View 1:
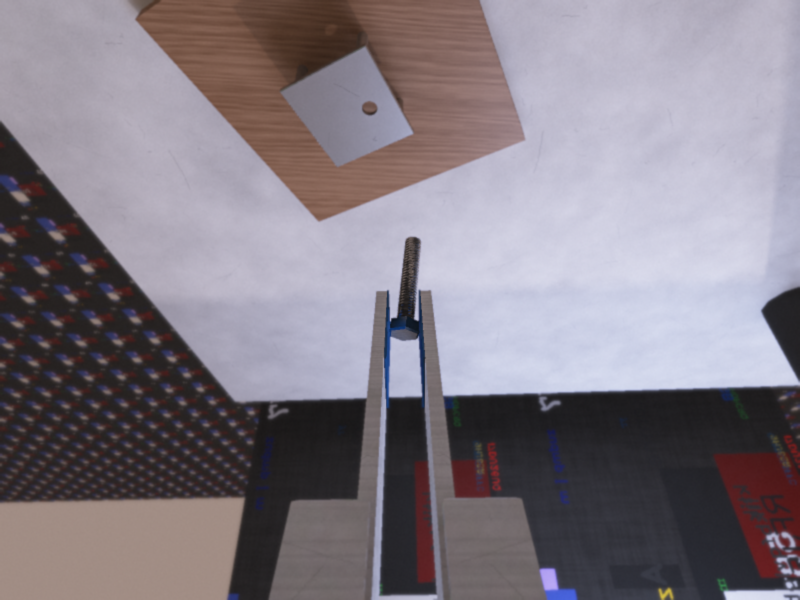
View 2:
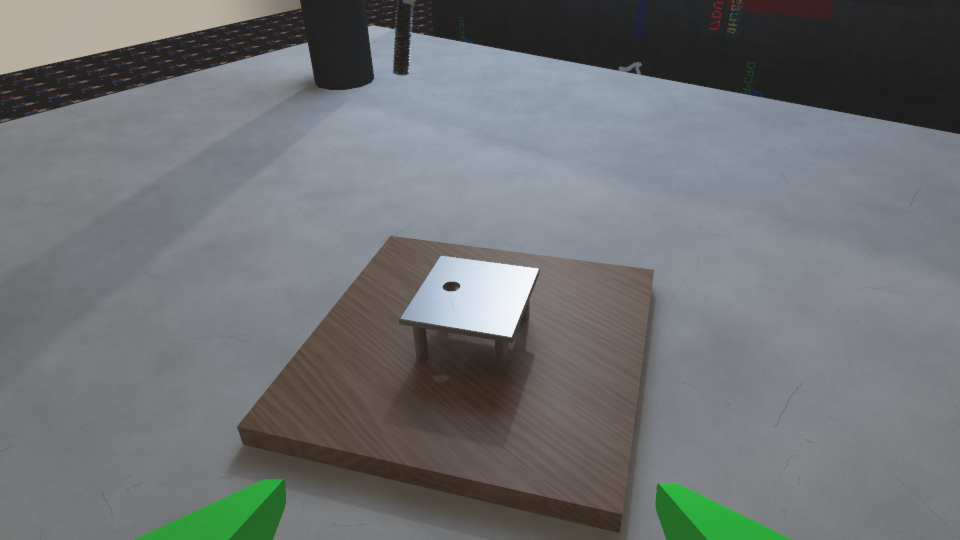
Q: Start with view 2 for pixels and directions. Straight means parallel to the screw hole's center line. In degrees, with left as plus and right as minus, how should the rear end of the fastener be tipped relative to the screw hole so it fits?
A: +9°

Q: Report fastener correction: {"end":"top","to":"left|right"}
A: {"end":"top","to":"left"}

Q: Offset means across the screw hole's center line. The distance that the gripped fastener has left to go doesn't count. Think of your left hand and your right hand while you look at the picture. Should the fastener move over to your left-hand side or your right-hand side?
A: It should move over to the right-hand side.

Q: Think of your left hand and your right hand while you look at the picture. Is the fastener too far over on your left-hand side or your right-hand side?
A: It's too far over on the left-hand side.

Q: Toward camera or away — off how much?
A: 13 mm away from the camera.
